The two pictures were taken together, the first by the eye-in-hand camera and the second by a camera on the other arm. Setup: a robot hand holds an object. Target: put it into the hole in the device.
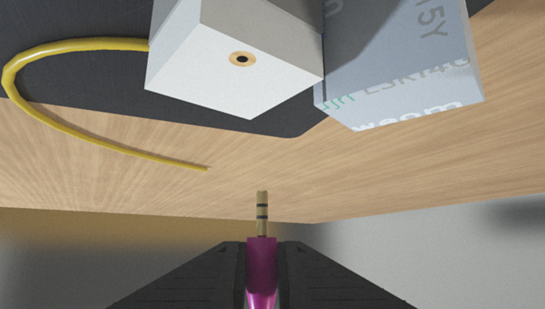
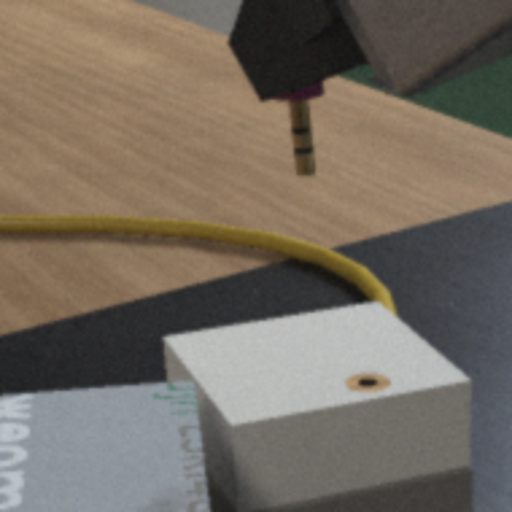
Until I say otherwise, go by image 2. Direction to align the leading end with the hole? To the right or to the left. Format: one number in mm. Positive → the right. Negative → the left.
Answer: 10

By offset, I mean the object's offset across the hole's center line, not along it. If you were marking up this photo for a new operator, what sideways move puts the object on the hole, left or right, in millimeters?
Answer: Right, 10 mm

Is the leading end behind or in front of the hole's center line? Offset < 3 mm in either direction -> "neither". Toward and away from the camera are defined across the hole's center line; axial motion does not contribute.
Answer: neither

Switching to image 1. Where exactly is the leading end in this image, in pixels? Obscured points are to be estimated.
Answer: [262, 190]

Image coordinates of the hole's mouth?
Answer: [242, 59]

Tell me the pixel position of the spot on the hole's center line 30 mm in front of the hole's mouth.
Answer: [239, 147]

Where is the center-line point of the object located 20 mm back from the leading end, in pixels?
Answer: [261, 258]

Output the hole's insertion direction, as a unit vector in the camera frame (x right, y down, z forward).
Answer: [0.00, -0.96, 0.29]

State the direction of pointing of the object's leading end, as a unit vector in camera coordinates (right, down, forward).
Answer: [0.00, -0.97, 0.23]

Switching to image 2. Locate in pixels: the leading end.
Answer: [306, 175]

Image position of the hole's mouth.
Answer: [367, 382]

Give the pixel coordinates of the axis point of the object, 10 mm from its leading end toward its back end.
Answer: [300, 118]

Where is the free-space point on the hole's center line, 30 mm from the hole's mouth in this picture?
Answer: [364, 232]

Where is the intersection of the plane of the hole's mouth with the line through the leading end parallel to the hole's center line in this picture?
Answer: [315, 387]

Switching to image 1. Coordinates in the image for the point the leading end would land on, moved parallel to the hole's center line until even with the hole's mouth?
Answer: [263, 72]

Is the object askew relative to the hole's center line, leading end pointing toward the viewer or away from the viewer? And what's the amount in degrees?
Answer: 3.9 deg toward

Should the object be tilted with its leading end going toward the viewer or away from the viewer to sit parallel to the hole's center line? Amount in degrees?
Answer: 3.9 deg away
